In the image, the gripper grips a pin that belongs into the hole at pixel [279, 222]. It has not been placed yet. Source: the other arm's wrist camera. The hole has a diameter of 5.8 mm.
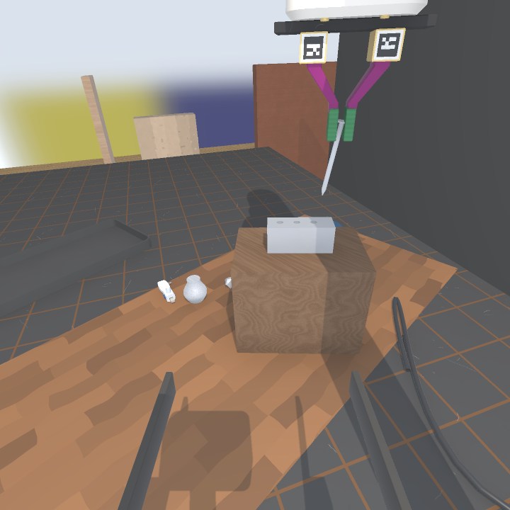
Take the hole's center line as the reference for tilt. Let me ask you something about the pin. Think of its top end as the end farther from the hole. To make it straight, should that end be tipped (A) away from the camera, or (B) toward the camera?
A
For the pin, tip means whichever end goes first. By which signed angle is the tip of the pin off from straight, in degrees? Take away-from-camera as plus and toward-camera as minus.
+3°
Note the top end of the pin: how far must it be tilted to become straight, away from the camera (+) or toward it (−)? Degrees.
3°
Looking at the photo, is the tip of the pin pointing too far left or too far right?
It's pointing too far left.
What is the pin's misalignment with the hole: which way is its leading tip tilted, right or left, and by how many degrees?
Left, 9 degrees
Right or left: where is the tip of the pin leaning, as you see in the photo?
left
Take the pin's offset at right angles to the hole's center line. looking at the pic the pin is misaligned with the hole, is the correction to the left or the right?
to the left
